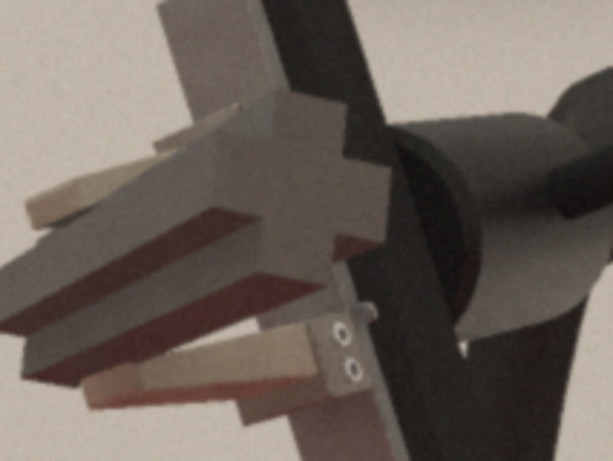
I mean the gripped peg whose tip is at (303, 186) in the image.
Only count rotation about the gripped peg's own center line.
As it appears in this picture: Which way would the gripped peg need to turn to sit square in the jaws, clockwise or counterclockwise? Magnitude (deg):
25° counterclockwise
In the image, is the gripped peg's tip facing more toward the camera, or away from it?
toward
